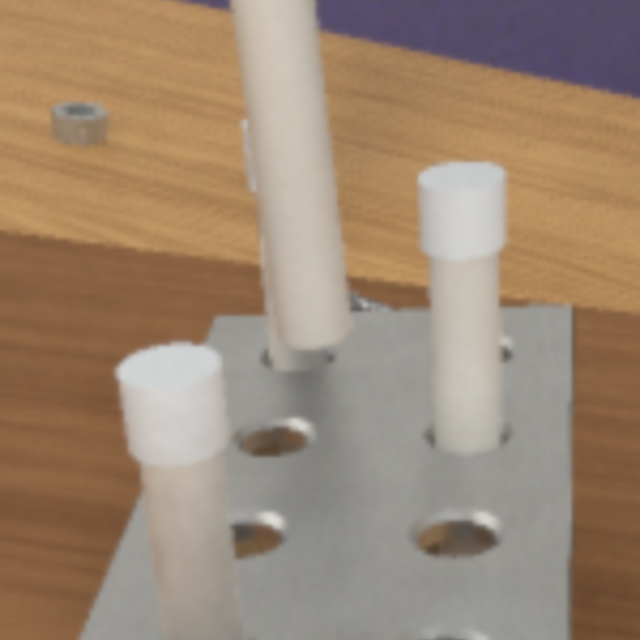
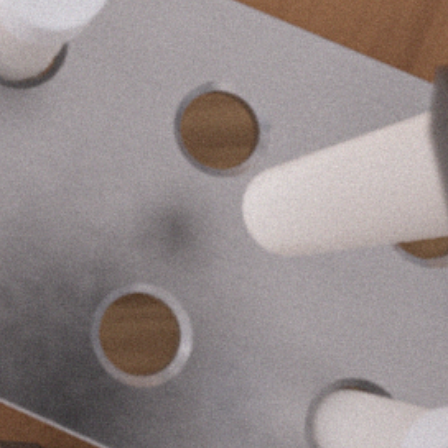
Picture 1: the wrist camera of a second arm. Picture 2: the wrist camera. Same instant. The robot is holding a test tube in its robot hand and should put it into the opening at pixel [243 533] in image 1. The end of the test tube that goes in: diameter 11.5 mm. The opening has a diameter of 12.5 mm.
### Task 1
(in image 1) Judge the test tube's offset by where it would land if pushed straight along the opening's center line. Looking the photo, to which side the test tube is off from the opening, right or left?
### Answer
Right

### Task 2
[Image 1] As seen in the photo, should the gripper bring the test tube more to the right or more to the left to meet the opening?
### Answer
It should bring it more to the left.

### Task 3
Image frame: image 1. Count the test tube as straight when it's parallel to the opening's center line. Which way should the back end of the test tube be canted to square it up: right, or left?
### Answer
It should be canted right.

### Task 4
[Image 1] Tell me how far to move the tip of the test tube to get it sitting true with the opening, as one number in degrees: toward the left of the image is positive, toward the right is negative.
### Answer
2°

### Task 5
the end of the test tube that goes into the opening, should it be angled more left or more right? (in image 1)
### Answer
left

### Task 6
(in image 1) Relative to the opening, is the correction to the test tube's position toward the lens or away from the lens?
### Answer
Toward the lens

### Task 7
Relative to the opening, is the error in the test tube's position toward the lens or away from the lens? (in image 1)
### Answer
Away from the lens

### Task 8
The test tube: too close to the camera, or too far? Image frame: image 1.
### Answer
Too far

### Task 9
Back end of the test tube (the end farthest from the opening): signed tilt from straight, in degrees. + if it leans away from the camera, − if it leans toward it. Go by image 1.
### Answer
2°
